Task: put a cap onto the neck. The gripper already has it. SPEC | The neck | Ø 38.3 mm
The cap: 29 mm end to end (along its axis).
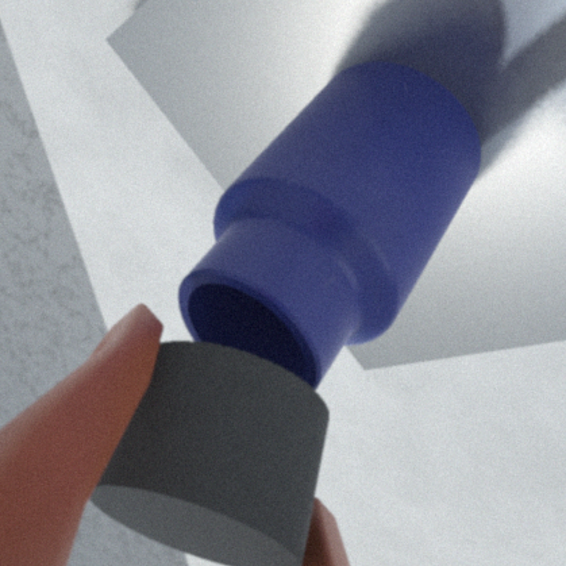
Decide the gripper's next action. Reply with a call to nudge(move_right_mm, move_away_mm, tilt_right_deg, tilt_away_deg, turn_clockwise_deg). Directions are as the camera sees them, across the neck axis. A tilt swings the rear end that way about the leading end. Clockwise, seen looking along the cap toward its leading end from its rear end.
nudge(-4.5, -3.9, -19, -6, 0)
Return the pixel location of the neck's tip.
[244, 338]
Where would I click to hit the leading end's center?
[232, 389]
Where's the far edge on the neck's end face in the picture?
[221, 370]
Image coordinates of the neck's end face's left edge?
[181, 286]
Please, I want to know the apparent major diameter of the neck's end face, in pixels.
166 px
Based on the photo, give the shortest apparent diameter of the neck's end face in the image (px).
85 px
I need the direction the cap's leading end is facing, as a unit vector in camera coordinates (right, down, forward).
[0.28, -0.71, 0.64]
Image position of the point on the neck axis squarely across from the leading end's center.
[221, 369]
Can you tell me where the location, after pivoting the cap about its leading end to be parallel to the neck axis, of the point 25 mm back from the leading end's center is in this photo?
[163, 485]
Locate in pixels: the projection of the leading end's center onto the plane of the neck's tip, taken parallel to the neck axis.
[254, 358]
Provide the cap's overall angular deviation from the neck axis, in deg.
20°
